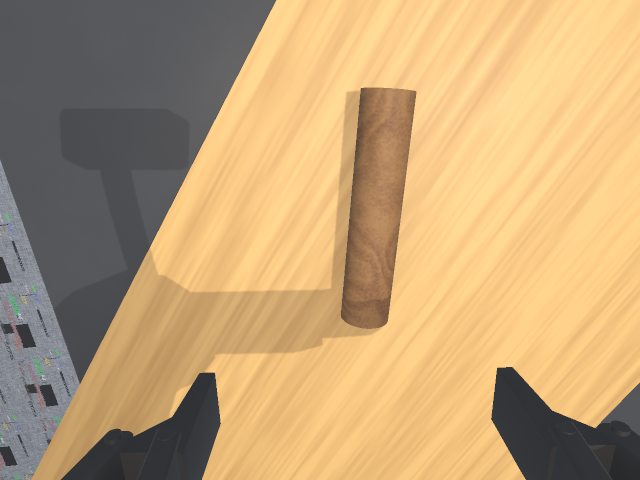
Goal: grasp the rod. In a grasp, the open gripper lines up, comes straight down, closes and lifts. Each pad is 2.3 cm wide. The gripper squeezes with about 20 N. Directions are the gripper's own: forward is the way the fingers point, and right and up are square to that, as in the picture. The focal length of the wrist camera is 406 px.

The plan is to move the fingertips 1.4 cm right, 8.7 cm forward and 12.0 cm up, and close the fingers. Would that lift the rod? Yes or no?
Yes
